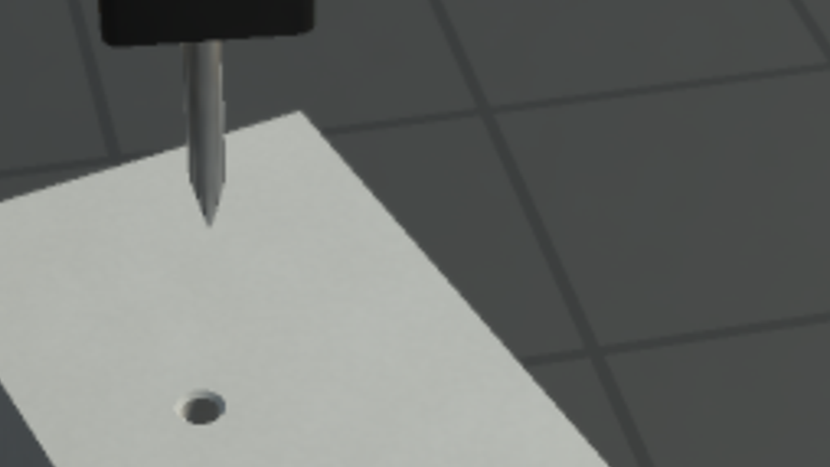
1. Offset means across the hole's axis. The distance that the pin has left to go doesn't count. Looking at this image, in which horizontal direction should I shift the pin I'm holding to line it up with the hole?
To the left.

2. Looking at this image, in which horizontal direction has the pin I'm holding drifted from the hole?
To the right.

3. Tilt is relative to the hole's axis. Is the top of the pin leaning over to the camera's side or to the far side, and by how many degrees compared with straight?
To the far side, 7 degrees.
